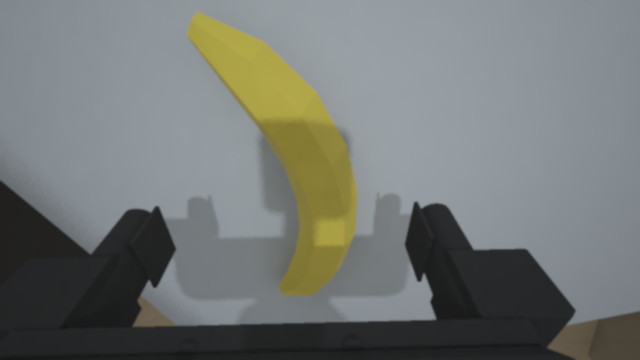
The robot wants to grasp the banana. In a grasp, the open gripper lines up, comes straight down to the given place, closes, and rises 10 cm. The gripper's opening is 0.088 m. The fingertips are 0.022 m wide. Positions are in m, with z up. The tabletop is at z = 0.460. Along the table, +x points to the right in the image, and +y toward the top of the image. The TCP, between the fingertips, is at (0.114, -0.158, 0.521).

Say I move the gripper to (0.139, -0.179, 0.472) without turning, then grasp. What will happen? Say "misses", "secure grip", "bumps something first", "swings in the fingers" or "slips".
secure grip

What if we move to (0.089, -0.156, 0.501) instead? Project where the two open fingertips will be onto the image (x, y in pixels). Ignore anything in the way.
(125, 191) and (338, 187)

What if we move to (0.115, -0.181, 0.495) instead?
(205, 225) and (388, 222)

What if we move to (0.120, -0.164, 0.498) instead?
(207, 200) and (406, 196)

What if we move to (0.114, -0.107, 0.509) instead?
(135, 73) and (426, 70)

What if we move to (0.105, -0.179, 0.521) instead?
(161, 266) and (379, 261)

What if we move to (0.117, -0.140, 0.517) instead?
(166, 179) and (423, 175)
